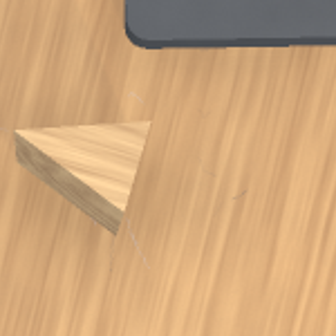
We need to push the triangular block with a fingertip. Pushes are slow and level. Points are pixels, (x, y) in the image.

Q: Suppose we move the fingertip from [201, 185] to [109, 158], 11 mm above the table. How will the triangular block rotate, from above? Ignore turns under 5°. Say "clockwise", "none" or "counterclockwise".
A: counterclockwise
